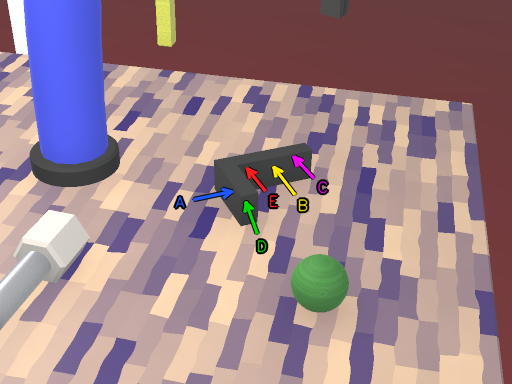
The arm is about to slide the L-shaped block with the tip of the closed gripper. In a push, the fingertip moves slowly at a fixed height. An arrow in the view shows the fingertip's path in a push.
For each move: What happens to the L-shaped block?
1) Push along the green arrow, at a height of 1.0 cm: It slides, and turns clockwise by about 10° (seen from above).
